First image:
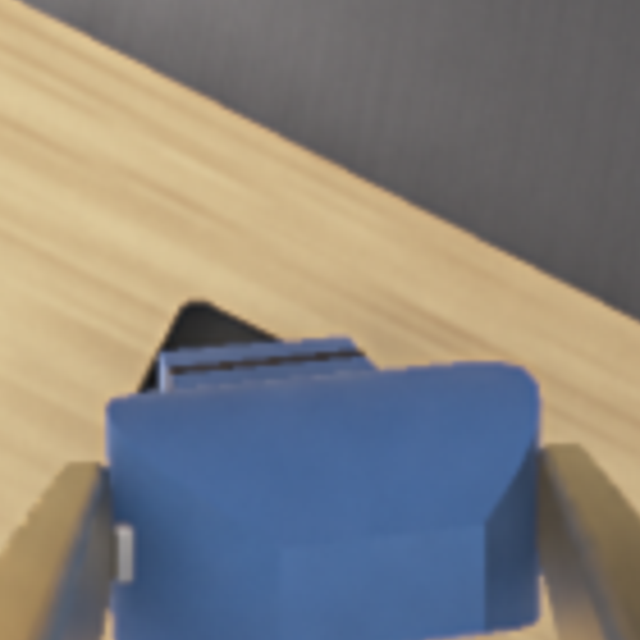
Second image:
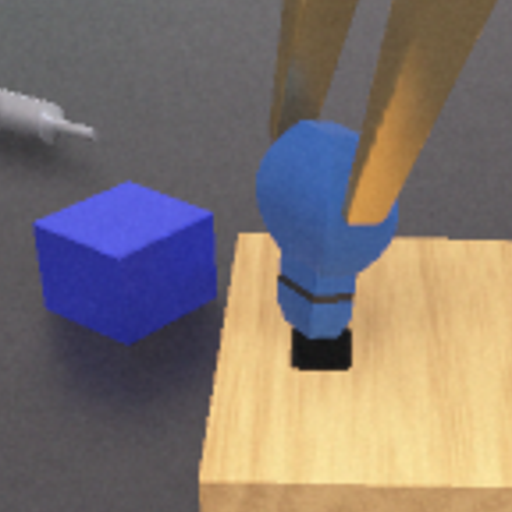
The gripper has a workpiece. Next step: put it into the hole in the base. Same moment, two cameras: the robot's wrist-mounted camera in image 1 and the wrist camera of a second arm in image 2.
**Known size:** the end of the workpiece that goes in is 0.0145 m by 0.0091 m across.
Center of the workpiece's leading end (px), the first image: [244, 385]
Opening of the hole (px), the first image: [250, 409]
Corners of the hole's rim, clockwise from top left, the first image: [190, 300], [373, 392], [309, 519], [125, 427]
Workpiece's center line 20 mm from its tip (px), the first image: [306, 477]
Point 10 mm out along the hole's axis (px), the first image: [263, 430]
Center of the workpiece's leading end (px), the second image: [311, 328]
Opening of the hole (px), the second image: [321, 347]
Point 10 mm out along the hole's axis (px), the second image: [321, 303]
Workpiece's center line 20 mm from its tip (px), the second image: [322, 228]
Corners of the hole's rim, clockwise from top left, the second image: [295, 326], [348, 328], [348, 369], [292, 368]
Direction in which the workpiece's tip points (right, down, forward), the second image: [-0.14, 0.86, 0.48]
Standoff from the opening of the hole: 5.6 mm
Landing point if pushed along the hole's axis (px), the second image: [311, 352]
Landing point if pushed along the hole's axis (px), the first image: [237, 375]

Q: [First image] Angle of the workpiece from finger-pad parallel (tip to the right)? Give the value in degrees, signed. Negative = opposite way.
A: -14

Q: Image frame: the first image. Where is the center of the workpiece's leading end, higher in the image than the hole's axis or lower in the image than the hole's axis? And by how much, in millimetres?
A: Higher, 2.7 mm

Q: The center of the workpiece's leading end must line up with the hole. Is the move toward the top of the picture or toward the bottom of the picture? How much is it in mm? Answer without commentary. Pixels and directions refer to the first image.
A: Down, 2.7 mm

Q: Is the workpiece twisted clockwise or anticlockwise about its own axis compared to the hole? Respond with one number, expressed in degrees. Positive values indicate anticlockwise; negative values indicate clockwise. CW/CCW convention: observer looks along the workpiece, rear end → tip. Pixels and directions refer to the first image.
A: 30

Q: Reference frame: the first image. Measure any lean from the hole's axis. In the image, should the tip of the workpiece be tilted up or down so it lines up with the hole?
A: down

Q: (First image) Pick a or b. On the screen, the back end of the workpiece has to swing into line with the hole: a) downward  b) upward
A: b

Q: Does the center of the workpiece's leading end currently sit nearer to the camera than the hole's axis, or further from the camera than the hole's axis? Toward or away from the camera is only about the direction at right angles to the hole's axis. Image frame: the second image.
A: Nearer
